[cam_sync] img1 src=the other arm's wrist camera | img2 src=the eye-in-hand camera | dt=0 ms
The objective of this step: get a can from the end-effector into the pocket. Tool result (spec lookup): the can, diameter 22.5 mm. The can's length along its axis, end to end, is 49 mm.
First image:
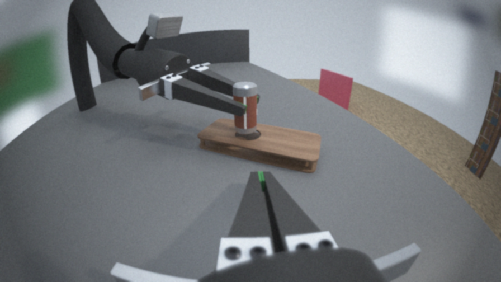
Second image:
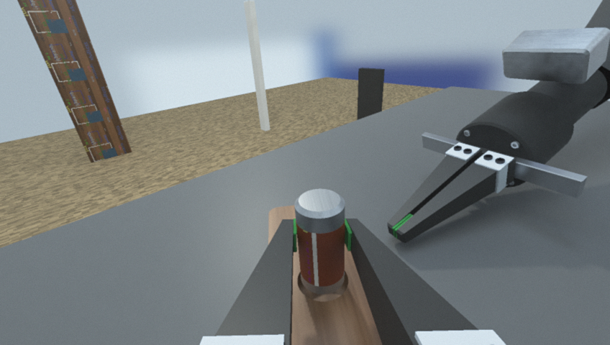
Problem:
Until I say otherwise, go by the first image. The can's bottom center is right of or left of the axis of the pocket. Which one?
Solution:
Left

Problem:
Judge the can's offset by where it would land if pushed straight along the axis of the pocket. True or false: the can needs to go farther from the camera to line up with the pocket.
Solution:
False
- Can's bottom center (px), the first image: (245, 130)
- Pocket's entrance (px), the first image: (247, 134)
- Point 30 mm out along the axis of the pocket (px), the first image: (247, 106)
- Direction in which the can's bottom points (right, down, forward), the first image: [0.01, 0.87, 0.50]
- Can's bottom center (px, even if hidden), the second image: (322, 278)
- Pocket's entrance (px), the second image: (322, 279)
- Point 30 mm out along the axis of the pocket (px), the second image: (320, 235)
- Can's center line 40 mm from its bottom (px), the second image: (320, 216)
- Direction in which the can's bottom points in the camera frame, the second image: [0.06, 0.89, 0.45]
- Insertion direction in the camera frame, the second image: [0.06, 0.89, 0.45]
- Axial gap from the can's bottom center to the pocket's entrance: 3 mm
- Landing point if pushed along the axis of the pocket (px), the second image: (322, 283)
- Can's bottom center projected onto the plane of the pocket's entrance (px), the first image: (245, 133)
